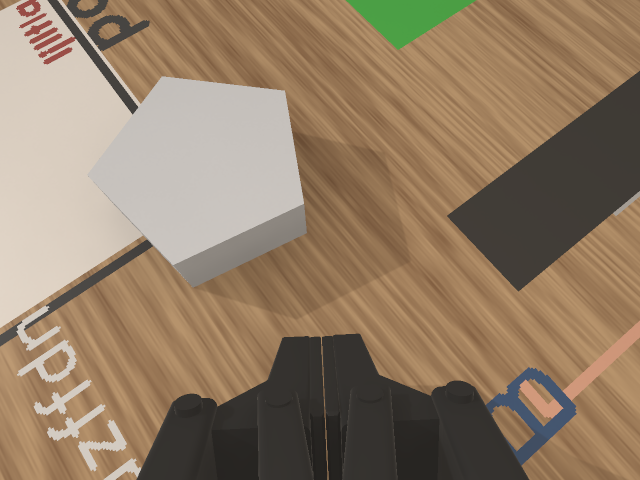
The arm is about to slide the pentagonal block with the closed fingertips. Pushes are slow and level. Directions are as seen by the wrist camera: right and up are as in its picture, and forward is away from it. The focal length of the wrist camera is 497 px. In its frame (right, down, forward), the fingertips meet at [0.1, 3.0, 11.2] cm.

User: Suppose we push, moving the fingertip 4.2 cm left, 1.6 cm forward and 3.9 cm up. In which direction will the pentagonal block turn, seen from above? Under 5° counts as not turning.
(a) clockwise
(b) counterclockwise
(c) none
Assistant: a
